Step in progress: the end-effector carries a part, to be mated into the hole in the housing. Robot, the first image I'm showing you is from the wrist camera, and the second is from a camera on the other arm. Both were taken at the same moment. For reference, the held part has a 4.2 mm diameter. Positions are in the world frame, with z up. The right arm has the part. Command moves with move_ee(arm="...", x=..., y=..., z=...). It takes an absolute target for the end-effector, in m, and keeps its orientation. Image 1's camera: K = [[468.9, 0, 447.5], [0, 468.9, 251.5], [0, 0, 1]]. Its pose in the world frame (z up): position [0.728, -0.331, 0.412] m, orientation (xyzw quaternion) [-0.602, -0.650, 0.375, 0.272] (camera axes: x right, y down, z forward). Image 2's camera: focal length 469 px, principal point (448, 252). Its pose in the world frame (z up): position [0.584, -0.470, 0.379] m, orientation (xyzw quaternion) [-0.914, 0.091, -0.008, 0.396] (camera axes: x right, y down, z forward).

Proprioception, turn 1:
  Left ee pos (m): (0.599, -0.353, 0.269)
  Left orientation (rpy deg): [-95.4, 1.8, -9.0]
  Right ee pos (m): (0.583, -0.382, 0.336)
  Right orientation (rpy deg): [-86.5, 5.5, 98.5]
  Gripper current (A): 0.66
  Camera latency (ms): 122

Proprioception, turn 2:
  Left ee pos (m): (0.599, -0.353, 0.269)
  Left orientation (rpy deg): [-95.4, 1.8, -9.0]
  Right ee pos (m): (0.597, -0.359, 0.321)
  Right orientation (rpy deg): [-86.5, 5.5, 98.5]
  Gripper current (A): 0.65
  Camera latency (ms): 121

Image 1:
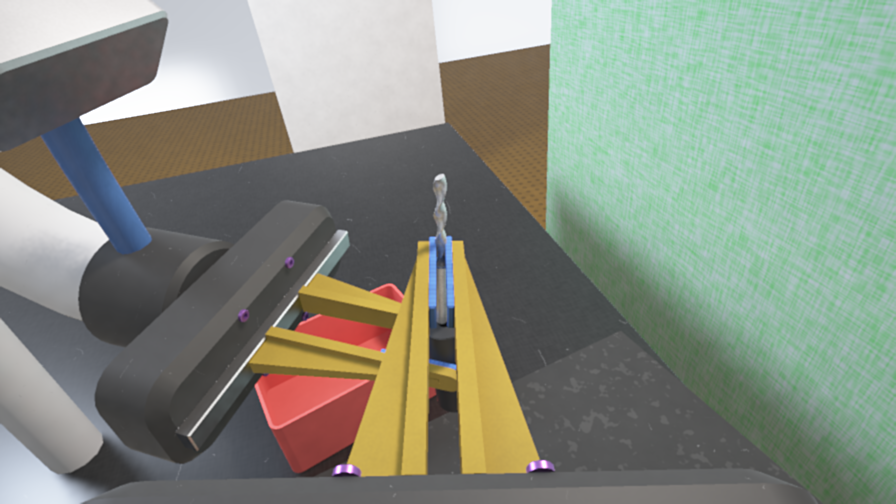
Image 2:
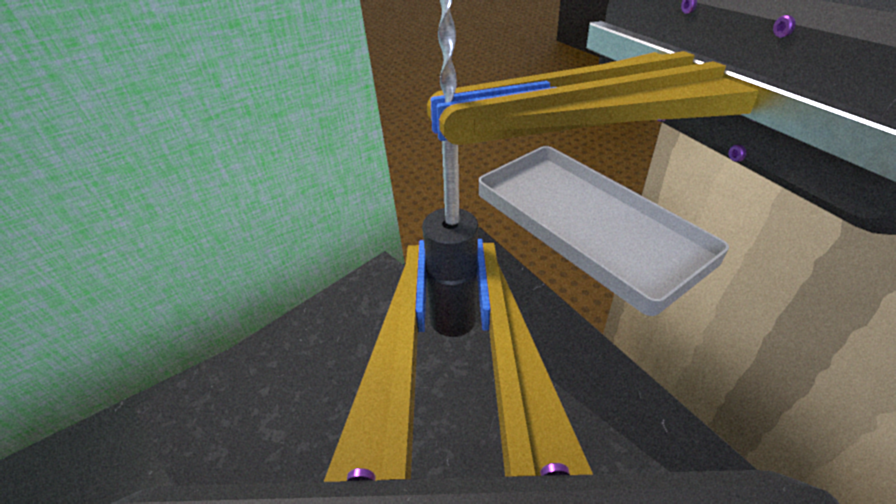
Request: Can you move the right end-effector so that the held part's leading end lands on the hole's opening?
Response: move_ee(arm="right", x=0.596, y=-0.358, z=0.319)
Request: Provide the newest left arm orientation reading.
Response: [-95.4, 1.8, -9.0]
